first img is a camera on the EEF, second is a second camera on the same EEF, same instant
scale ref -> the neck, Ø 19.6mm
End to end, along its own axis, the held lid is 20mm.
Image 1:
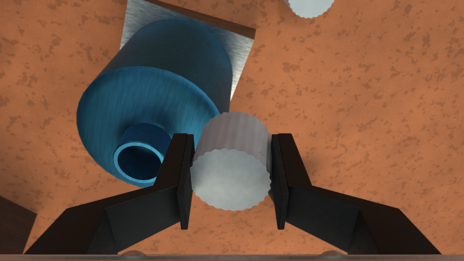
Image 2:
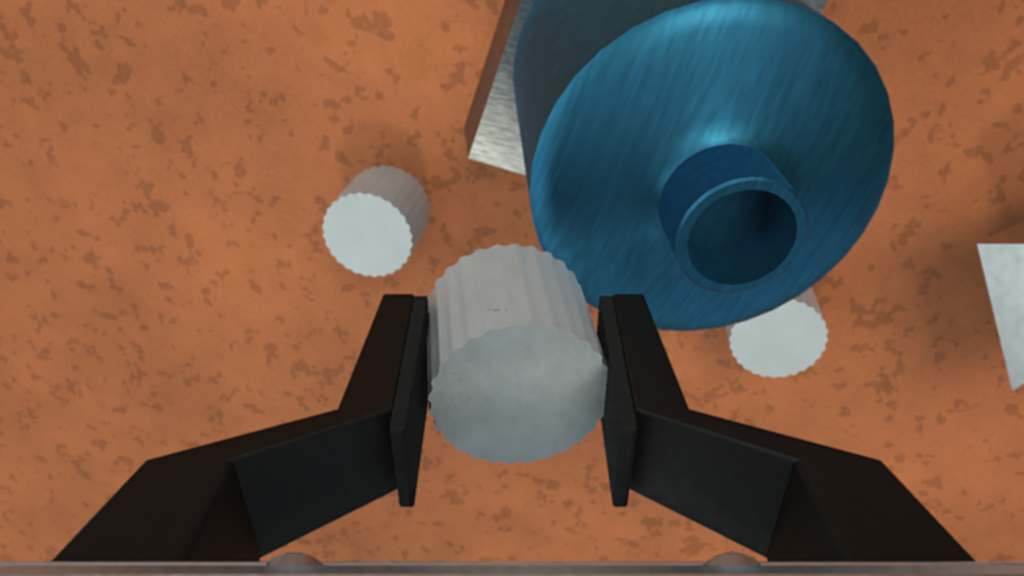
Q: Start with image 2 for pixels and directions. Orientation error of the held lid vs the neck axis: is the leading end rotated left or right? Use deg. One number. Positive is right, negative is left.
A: -3.4
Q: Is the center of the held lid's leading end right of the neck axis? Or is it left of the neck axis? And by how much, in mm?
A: Left, 36.5 mm
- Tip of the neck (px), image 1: [139, 163]
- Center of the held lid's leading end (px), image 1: [236, 142]
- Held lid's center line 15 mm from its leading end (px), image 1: [231, 171]
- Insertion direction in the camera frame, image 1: [0.05, -0.56, 0.83]
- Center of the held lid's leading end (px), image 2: [505, 312]
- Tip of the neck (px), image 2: [742, 239]
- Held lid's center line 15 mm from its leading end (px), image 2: [516, 376]
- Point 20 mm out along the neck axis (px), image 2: [789, 319]
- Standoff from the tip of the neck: 0.9 mm
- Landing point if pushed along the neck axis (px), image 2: [505, 309]
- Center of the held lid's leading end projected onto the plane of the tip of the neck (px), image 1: [236, 140]
